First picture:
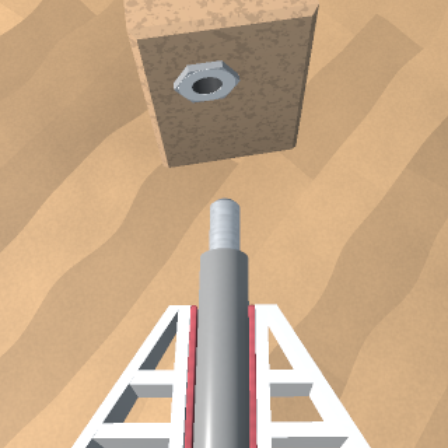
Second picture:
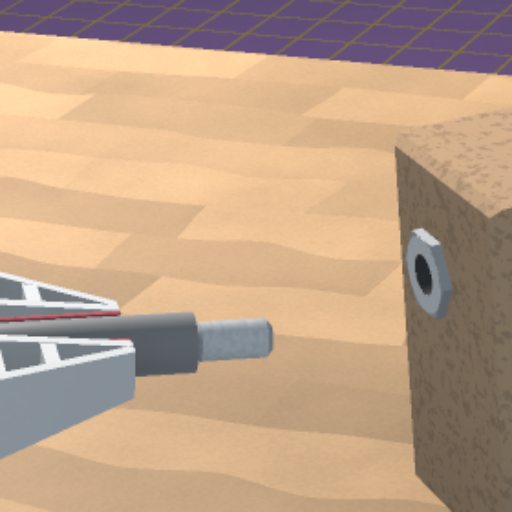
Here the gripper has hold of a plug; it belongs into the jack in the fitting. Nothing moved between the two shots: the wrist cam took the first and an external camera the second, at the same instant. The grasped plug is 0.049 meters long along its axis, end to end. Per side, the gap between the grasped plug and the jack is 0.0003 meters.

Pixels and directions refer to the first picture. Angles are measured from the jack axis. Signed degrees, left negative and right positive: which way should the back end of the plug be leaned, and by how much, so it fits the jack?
+9°

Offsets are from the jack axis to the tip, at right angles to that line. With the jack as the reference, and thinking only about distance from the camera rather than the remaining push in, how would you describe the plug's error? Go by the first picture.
Further from the camera than the target

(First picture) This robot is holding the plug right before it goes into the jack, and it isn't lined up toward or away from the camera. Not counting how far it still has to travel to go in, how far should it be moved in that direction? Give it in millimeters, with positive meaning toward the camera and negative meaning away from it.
+4.0 mm

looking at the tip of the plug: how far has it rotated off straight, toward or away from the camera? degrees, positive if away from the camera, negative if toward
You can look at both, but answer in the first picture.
+7°

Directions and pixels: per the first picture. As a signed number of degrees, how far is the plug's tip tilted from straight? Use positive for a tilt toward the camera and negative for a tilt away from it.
-7°

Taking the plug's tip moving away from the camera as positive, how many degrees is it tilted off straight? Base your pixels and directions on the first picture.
7°
